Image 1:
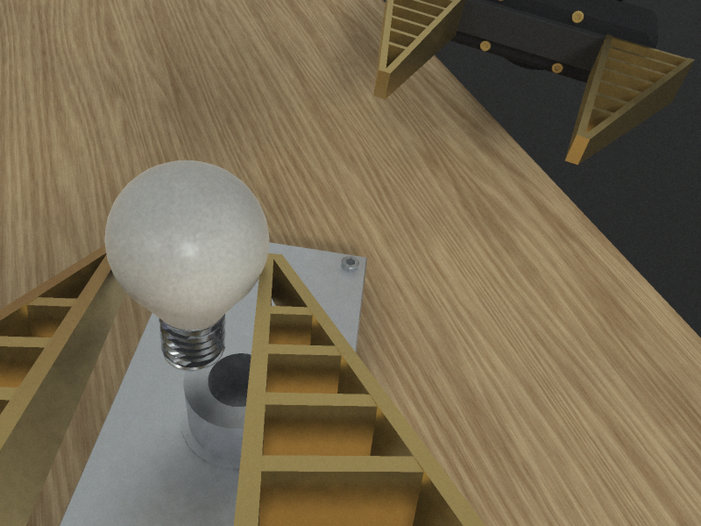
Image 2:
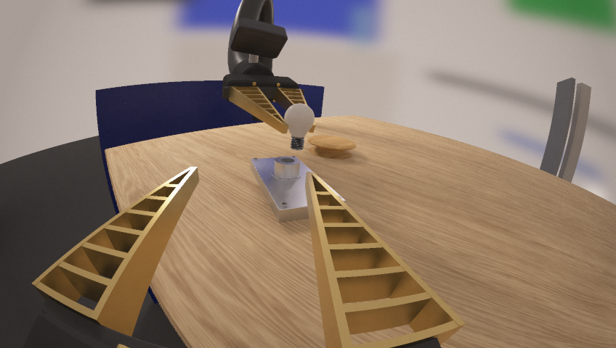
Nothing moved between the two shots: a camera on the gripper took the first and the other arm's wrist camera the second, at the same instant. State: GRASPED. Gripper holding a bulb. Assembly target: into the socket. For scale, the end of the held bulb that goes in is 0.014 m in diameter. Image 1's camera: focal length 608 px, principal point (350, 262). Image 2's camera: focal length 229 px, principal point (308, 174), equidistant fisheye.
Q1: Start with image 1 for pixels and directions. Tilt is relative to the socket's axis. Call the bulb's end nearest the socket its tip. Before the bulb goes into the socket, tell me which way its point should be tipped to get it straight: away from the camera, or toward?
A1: Away
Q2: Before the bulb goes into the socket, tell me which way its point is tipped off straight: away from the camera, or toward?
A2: Toward
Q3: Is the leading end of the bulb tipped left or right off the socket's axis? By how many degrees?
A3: Left, 2°
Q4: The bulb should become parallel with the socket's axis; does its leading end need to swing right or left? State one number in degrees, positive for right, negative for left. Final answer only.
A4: 2
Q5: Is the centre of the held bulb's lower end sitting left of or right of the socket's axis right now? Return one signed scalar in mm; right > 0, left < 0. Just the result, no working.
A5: -10.0
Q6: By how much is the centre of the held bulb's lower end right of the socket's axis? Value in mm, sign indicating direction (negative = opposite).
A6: -10.0
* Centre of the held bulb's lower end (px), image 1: (193, 348)
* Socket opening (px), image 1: (240, 379)
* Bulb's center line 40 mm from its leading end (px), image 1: (188, 204)
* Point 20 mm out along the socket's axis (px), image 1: (239, 327)
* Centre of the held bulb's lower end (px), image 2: (296, 148)
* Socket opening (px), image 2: (287, 160)
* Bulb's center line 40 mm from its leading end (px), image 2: (300, 110)
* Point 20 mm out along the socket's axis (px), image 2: (288, 141)
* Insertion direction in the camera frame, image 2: [-0.09, 0.92, 0.37]
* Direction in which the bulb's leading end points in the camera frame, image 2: [-0.10, 0.90, 0.43]
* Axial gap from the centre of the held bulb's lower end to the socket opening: 12.1 mm
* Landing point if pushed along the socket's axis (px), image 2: (295, 159)
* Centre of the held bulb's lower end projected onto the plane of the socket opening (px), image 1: (197, 378)
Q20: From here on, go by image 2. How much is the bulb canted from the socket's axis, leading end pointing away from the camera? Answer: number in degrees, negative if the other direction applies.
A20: 4
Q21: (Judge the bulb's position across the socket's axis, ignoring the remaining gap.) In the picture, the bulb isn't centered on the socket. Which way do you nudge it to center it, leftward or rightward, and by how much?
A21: Leftward, 8.7 mm
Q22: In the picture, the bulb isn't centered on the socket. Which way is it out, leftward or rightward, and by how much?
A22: Rightward, 8.7 mm
